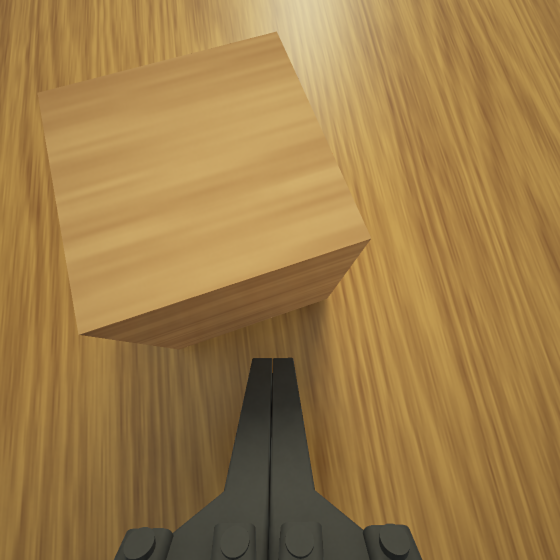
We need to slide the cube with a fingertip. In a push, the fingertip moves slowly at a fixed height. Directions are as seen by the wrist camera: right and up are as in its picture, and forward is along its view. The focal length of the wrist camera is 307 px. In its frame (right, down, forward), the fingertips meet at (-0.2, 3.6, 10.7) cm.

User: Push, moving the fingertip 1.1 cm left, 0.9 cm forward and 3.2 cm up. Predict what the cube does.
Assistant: It slides along with almost no turn.

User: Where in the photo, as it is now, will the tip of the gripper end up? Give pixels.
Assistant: (244, 291)

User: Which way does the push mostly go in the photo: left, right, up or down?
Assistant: up
